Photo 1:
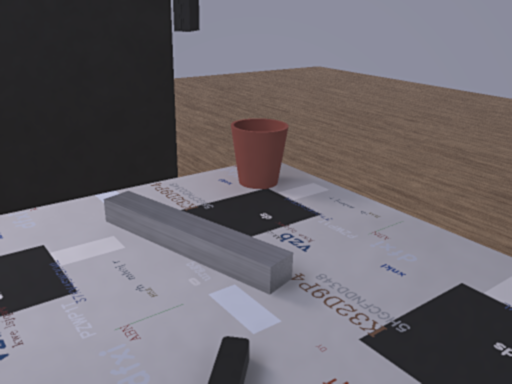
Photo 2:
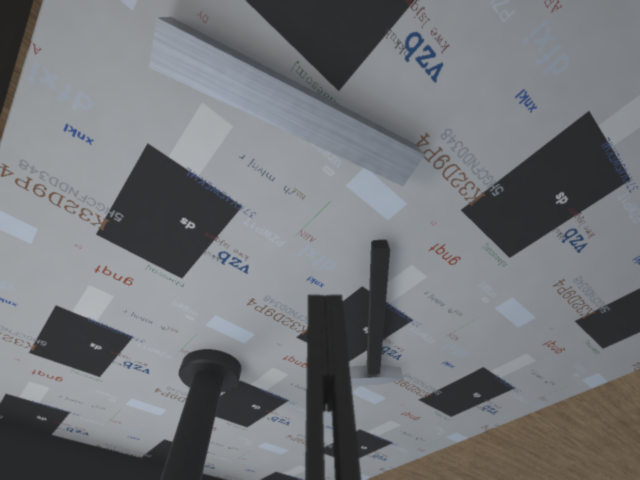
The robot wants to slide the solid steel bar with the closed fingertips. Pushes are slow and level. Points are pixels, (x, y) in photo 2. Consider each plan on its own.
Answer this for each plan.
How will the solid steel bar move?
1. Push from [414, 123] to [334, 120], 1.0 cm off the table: It slides, and turns clockwise by about 15° (seen from above).
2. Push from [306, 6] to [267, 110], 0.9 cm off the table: It slides, and turns counterclockwise by about 20° (seen from above).
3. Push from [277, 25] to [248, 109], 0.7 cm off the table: It slides, and turns counterclockwise by about 25° (seen from above).
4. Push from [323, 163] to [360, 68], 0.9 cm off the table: It slides, and turns counterclockwise by about 35° (seen from above).
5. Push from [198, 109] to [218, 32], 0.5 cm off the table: It slides, and turns clockwise by about 20° (seen from above).
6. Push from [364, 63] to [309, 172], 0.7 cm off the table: It slides, and turns clockwise by about 35° (seen from above).
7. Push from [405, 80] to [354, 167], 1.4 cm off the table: It slides, and turns clockwise by about 25° (seen from above).
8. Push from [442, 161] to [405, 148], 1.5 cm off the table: It slides along with almost no turn.
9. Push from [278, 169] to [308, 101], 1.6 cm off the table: It slides, and turns counterclockwise by about 20° (seen from above).
